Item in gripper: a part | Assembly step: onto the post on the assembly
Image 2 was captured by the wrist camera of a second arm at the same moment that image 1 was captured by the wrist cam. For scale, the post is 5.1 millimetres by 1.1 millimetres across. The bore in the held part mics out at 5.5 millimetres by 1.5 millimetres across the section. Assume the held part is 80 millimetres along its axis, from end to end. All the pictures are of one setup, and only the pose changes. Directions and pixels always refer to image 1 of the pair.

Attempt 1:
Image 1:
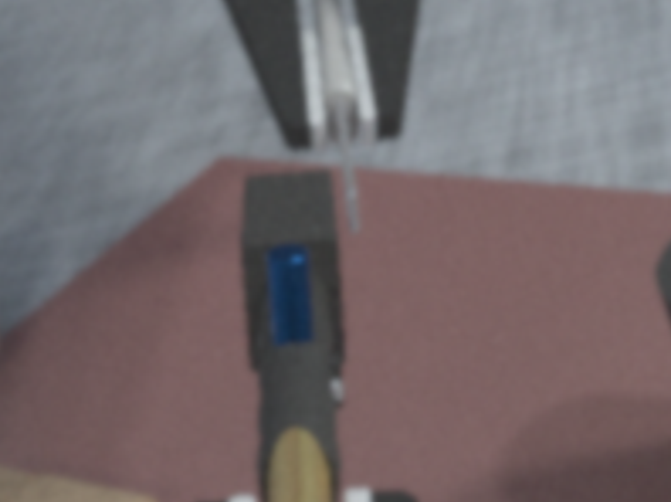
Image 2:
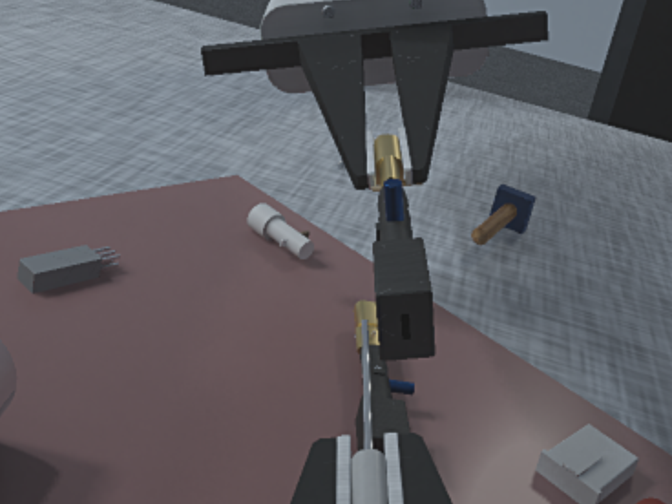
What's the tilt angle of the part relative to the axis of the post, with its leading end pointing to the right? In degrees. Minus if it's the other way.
0
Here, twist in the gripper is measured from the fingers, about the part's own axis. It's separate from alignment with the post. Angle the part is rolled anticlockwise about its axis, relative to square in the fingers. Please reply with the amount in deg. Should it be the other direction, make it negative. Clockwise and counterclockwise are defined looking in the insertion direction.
2
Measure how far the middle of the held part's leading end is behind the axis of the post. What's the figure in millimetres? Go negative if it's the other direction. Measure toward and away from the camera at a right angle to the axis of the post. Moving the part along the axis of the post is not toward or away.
0

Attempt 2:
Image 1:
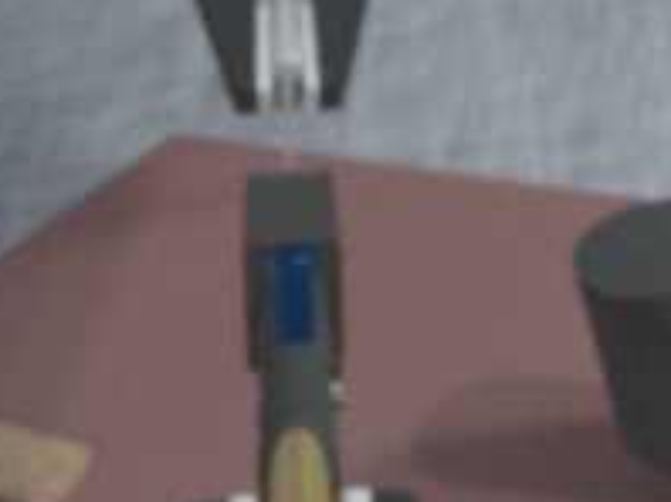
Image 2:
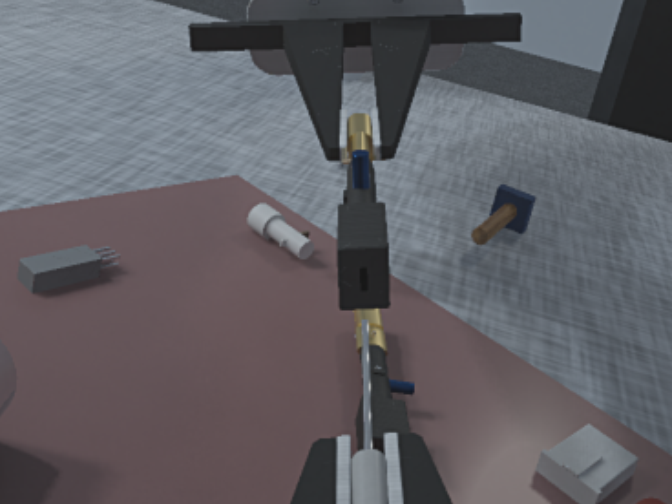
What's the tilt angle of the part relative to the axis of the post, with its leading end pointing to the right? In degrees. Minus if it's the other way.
0
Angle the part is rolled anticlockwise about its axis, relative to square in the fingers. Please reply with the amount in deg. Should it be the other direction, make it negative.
0
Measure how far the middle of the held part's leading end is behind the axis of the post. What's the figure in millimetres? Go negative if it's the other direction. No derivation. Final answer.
0

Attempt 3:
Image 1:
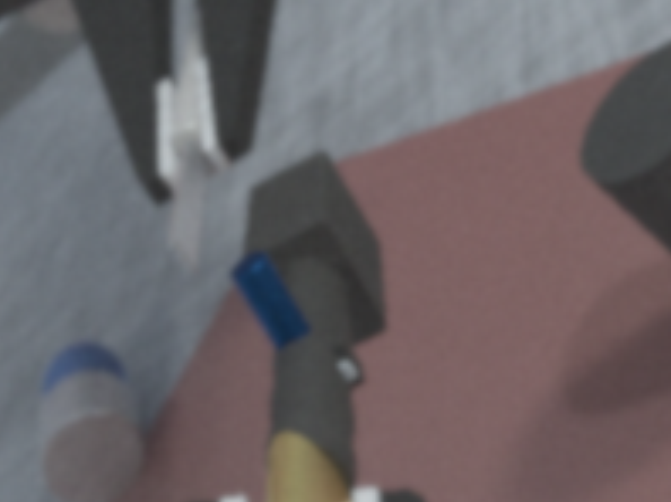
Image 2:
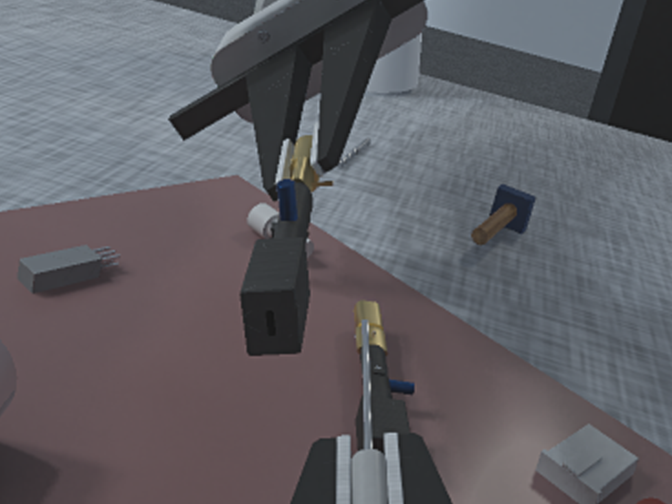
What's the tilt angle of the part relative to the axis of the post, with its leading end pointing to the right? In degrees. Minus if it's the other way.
2
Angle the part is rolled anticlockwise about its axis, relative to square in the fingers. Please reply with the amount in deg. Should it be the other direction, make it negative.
27
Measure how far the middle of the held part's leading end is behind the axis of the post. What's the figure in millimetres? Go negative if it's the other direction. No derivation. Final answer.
-8

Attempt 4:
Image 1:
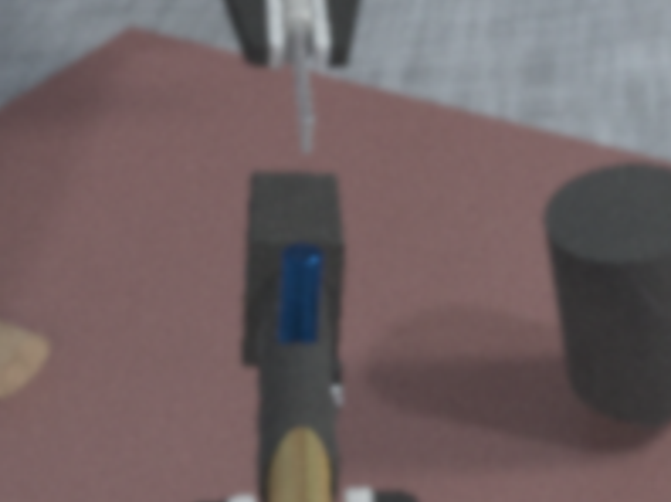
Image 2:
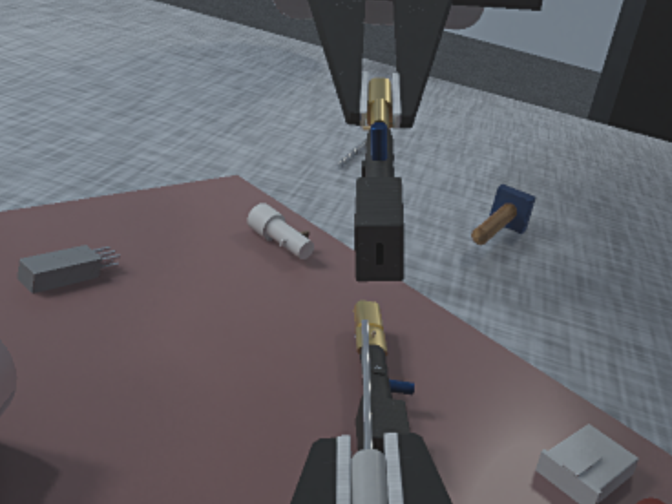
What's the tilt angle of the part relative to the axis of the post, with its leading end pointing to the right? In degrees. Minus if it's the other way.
1
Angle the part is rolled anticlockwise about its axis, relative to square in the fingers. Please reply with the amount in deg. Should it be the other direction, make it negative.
-5
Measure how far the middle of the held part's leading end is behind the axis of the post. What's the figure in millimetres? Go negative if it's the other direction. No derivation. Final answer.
-1

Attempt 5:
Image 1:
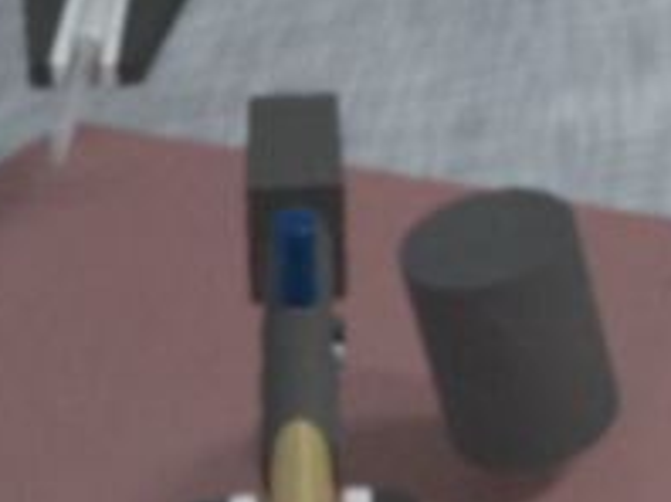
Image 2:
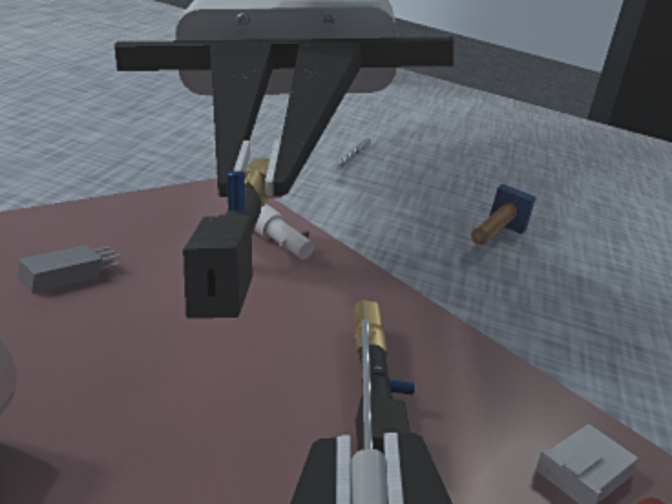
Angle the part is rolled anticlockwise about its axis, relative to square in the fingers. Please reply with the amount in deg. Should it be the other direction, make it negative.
0
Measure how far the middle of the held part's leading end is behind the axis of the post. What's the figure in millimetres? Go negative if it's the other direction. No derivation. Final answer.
-9

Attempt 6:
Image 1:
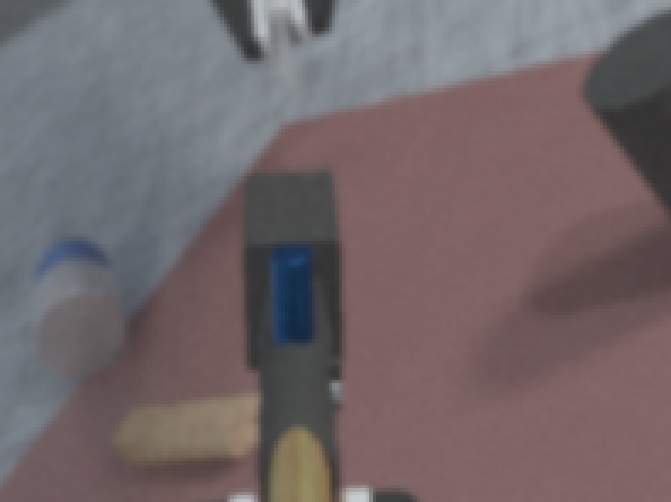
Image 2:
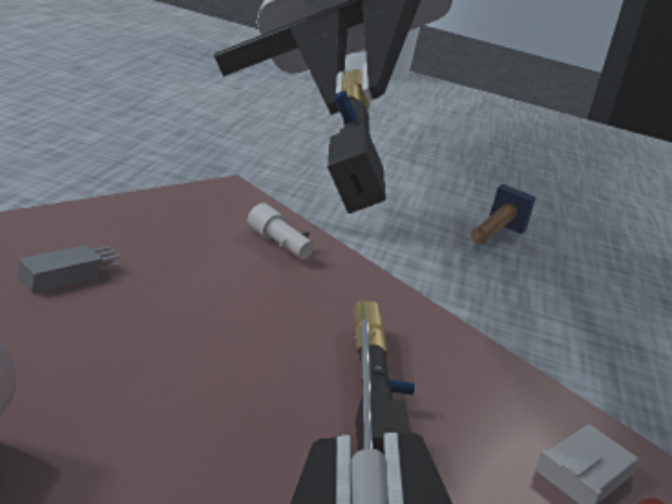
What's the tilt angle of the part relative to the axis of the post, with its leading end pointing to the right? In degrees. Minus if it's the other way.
0
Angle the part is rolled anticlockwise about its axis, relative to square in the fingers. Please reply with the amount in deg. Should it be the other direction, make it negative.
0
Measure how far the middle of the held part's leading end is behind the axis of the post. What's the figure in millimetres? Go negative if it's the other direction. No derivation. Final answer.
-2
